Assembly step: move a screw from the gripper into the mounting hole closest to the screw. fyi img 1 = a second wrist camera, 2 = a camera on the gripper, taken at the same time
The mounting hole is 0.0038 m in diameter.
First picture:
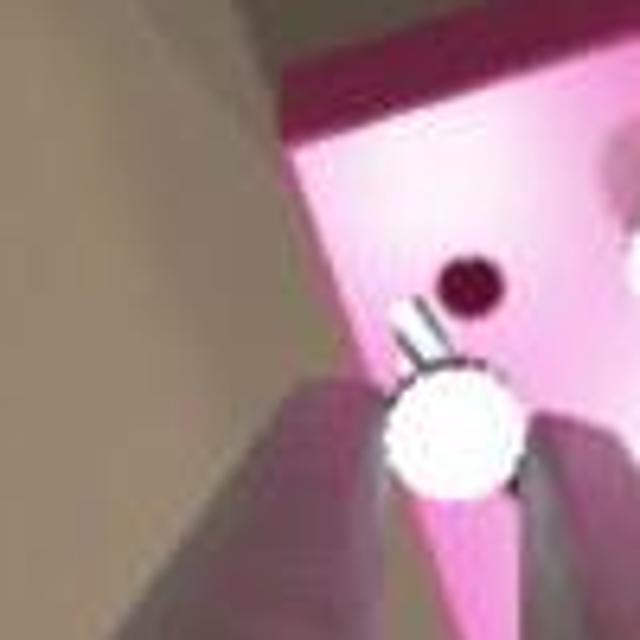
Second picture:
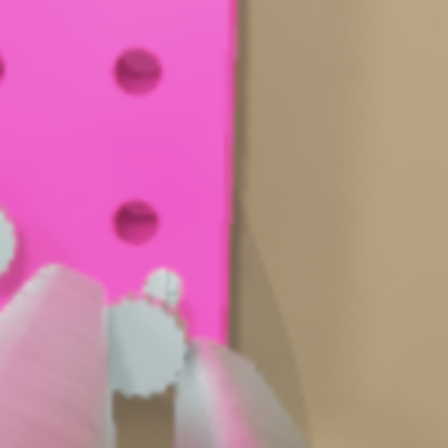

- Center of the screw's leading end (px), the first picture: (417, 319)
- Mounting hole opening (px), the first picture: (469, 287)
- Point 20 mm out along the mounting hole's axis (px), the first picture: (493, 424)
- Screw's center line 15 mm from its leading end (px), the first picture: (455, 427)
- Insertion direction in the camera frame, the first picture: [-0.04, -0.33, 0.94]
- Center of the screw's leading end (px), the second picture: (164, 287)
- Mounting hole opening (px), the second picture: (135, 224)
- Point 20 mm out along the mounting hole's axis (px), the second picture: (118, 301)
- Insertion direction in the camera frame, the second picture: [0.02, -0.28, 0.96]
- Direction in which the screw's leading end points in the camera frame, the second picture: [0.10, -0.24, 0.97]
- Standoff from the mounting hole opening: 0.0087 m
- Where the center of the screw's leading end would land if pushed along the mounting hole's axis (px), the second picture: (169, 254)
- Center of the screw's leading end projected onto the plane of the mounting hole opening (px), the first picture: (410, 264)

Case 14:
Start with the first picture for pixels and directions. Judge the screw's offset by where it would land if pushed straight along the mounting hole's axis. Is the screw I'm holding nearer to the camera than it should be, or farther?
It's nearer than it should be.

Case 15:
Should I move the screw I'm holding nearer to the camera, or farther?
I should move it farther.

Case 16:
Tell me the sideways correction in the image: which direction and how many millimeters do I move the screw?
Right, 3.2 mm

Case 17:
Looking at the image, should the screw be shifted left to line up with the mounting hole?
No

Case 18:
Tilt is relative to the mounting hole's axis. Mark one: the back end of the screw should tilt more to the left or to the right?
left

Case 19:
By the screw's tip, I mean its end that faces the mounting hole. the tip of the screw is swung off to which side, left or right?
left

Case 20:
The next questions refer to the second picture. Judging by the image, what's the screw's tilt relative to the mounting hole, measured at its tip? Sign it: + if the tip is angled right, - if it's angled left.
5°

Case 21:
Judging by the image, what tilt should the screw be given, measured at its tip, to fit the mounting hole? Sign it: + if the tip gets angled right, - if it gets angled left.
-5°

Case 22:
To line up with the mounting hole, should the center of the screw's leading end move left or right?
Left

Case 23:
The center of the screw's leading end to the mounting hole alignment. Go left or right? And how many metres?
Left, 0.0032 m
